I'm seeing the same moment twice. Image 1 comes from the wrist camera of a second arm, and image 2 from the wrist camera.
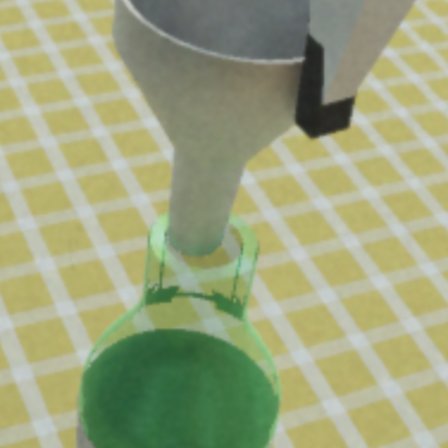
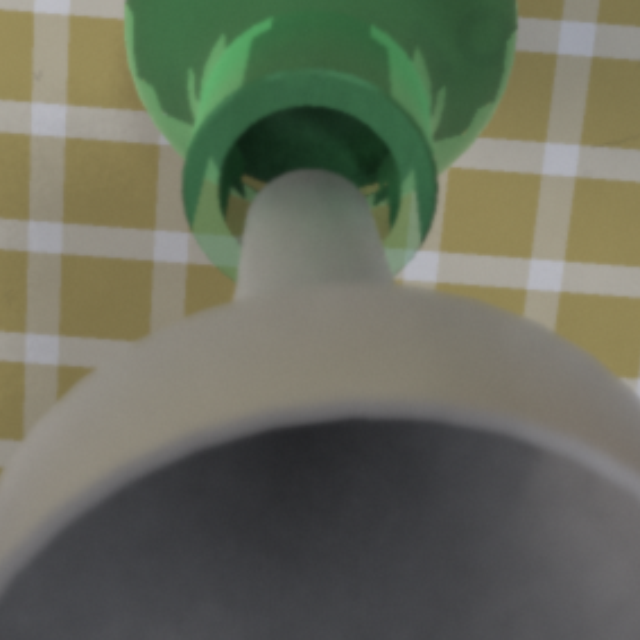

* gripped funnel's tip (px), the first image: (194, 235)
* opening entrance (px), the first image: (204, 240)
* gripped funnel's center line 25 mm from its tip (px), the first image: (213, 138)
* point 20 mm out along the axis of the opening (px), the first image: (215, 161)
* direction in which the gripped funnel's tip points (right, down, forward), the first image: [-0.08, 0.65, 0.75]
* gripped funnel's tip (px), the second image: (309, 228)
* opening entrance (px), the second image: (309, 191)
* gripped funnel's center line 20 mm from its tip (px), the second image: (320, 354)
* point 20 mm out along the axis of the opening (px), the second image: (301, 309)
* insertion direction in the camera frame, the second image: [0.00, -0.26, 0.97]
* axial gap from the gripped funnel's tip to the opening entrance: 2.1 mm
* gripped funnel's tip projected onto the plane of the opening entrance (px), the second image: (310, 217)
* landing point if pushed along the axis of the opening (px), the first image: (193, 243)

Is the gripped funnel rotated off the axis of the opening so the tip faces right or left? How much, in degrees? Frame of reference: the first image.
2 deg left

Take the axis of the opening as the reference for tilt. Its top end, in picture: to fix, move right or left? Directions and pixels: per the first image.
left

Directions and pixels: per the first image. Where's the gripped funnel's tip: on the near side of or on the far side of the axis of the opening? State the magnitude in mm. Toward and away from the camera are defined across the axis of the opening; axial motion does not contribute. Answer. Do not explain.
1.4 mm to the near side

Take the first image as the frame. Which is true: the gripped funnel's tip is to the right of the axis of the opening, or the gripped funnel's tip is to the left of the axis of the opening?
left

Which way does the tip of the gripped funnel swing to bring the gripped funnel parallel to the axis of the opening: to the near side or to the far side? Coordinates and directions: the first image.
near side

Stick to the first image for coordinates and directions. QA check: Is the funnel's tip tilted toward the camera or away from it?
The tip is tilted 3° away from the camera.

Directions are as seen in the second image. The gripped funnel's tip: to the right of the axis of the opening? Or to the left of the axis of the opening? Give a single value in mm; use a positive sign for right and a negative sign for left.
0.2

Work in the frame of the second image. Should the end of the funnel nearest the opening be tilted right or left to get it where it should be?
right
